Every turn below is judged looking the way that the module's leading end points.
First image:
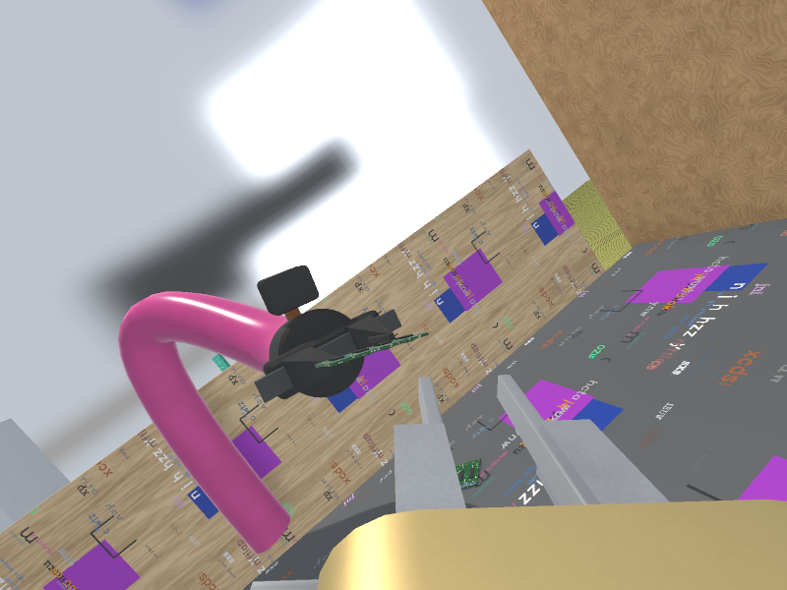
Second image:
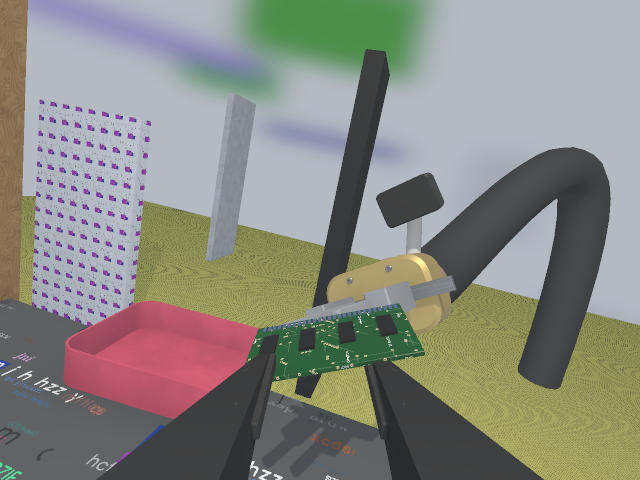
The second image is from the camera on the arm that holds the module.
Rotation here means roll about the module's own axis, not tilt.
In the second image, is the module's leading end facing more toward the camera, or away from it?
away

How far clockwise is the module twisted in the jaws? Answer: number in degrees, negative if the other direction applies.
-11
